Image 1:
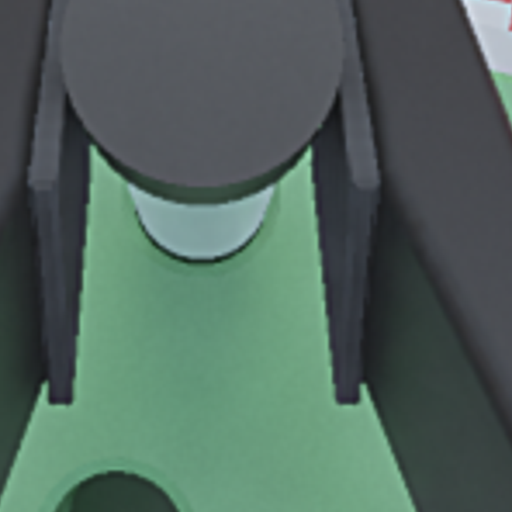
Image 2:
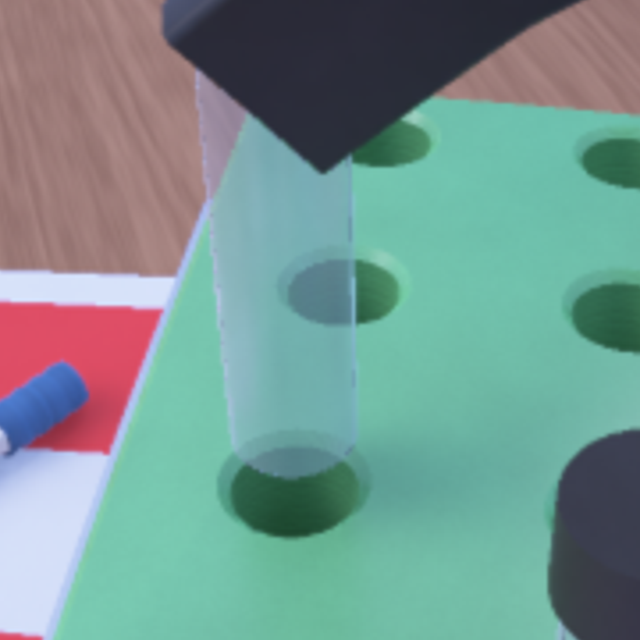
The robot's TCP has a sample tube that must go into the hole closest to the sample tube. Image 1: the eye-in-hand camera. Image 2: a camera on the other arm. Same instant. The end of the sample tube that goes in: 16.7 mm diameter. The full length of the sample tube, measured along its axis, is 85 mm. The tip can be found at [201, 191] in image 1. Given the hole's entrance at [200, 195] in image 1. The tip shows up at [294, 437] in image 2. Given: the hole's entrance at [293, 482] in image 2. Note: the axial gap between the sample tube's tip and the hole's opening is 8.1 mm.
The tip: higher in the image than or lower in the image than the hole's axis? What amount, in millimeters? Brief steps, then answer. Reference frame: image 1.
Tip at [201, 191], hole at [200, 195]
Gap along the axis ≈ 8.1 mm
Pushed straight in, it lands at [201, 199]
Its miss has a component of 3.4 px down in the image
Scale that way ≈ 7.71 px/mm
Offset = 3.4 / 7.71 = 0.4 mm
Answer: 0.4 mm lower
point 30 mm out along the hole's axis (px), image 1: [201, 163]
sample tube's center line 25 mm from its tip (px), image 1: [201, 163]
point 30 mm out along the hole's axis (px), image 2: [282, 307]
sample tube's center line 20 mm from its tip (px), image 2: [287, 318]
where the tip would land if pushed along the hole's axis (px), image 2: [297, 481]
